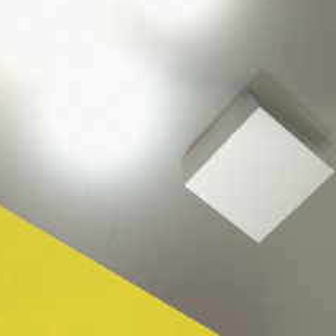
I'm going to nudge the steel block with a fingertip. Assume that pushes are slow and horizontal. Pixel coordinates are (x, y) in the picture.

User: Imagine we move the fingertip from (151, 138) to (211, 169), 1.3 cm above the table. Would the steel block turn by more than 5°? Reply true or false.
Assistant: true
